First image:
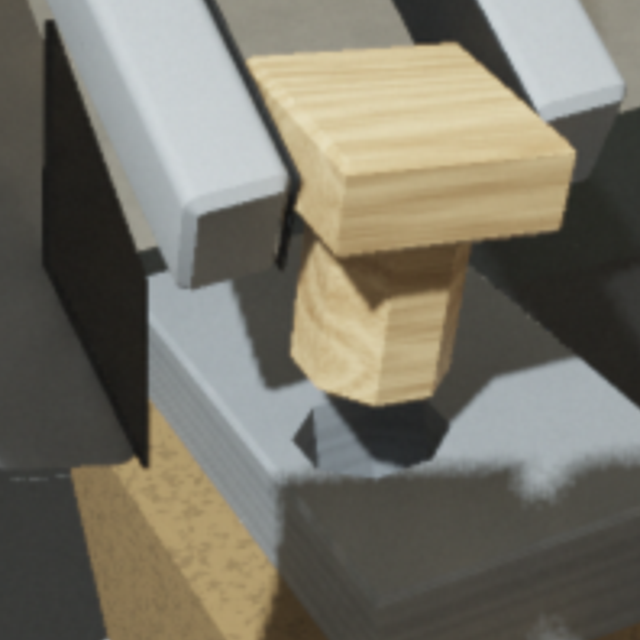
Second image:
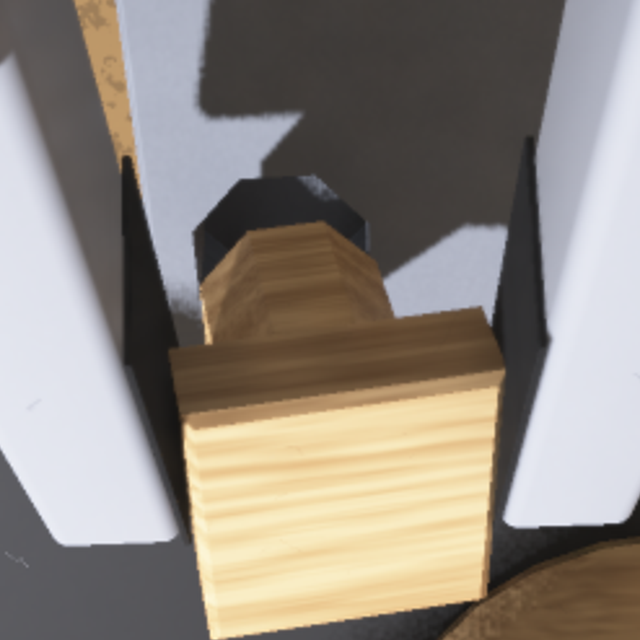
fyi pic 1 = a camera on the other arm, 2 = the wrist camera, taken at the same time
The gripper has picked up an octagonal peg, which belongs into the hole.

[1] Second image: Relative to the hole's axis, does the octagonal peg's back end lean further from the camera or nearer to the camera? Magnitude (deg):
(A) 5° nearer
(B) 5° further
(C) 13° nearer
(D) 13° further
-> B

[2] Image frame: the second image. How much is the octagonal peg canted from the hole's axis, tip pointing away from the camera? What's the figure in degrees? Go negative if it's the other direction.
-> -5

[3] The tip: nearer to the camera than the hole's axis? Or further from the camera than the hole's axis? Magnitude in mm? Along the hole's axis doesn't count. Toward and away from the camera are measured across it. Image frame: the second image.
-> 0.6 mm nearer

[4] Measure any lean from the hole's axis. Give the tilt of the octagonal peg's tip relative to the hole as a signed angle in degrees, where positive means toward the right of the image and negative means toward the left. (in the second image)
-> -10°

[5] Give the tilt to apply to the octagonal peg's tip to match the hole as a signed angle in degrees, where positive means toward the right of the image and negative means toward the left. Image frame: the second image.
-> +10°
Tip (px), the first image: [370, 365]
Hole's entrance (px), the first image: [371, 432]
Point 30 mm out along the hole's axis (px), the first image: [355, 224]
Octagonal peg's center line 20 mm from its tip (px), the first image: [389, 224]
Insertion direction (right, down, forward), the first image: [0.06, 0.73, 0.68]
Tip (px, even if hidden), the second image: [289, 301]
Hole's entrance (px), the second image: [282, 262]
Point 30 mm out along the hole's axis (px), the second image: [281, 410]
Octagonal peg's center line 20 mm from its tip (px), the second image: [320, 416]
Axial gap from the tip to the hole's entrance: 9.8 mm
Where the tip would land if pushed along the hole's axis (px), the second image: [289, 257]
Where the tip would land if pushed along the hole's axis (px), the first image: [374, 429]
